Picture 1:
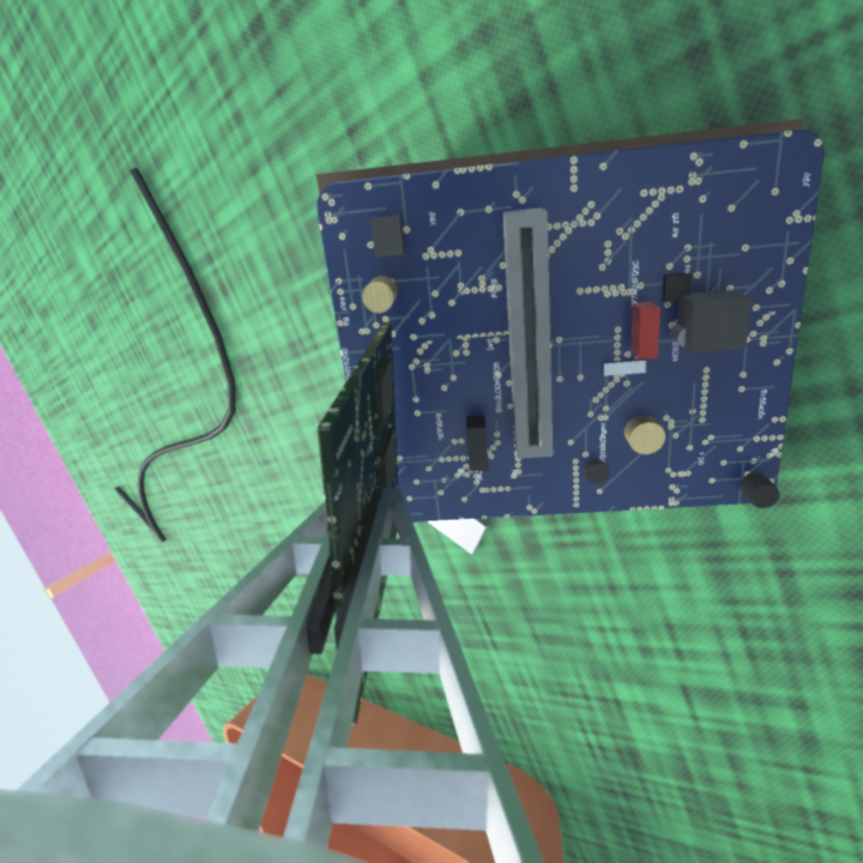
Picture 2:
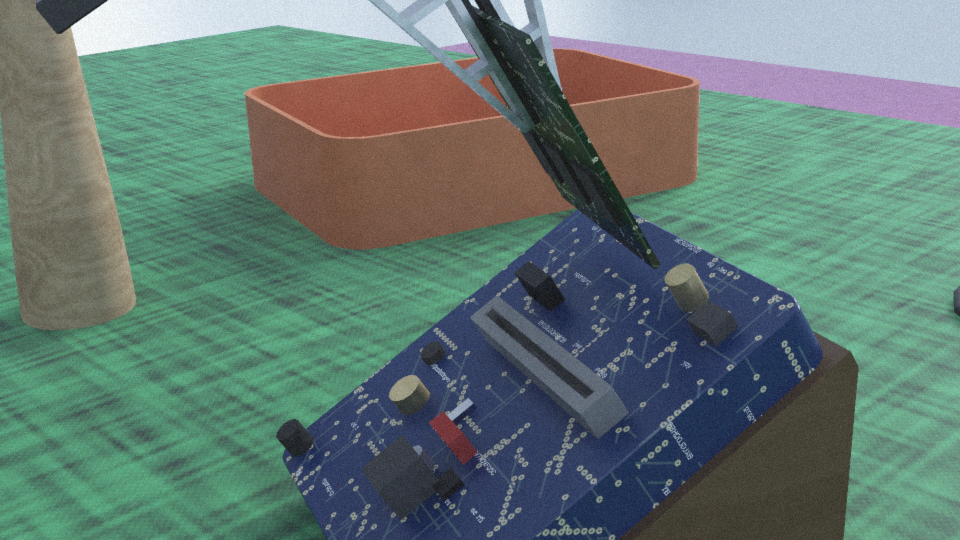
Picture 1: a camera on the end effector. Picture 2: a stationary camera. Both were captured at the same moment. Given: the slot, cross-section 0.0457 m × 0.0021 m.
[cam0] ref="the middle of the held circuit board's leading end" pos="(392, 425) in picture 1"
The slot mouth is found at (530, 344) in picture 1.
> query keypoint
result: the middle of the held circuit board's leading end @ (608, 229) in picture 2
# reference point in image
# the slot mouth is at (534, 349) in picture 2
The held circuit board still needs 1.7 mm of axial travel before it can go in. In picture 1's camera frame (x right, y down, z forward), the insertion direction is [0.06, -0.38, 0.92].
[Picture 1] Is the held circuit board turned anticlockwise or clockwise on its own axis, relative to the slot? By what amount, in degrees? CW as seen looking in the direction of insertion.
5° clockwise
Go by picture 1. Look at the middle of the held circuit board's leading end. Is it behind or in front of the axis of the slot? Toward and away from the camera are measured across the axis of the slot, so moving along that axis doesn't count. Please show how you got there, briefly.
Picture 1: leading end at (392, 425), slot at (530, 344)
Picture 2: leading end at (608, 229), slot at (534, 349)
Let g be the gap along the axis, d the offset away from picture 1's camera, and s the offset to the right in picture 1
s ≈ -28.5 mm
In picture 1 it looks 5.0 mm out along the axis: 0.28 g + 0.87 d + 0.4 s = 5.0
In picture 2 it looks 12.2 mm out along the axis: 0.83 g + 0.56 d - 0.03 s = 12.2
Solving: g = 1.2 mm, d = 18.5 mm
So: Behind
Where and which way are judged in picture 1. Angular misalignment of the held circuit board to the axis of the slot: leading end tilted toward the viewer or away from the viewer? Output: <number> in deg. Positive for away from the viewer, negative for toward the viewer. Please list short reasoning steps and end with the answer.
Leading end at (392, 425)
50 mm back along its center line: (348, 564)
If it were straight, that would be at (349, 569)
The difference has a component of 5.1 px toward the viewer
At about 6.07 px/mm, that's 5.1 / 6.07 = 0.8 mm
Its back end leans asin(0.8 / 50) = 1° that way, so its leading end points away from the viewer
So: 1
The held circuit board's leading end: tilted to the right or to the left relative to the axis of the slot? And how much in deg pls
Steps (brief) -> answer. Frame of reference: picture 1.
Leading end at (392, 425)
50 mm back along its center line: (348, 564)
If it were straight, that would be at (349, 569)
The difference has a component of 0.9 px to the left
At about 7.29 px/mm, that's 0.9 / 7.29 = 0.1 mm
Its back end leans asin(0.1 / 50) = 0° that way
So: 0°
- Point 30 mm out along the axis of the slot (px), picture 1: (550, 395)
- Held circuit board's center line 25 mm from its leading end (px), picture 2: (555, 139)
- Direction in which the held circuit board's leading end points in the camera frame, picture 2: [0.49, 0.72, 0.50]
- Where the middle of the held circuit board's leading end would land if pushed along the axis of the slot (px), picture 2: (611, 235)
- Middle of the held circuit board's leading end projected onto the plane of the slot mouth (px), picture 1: (393, 422)
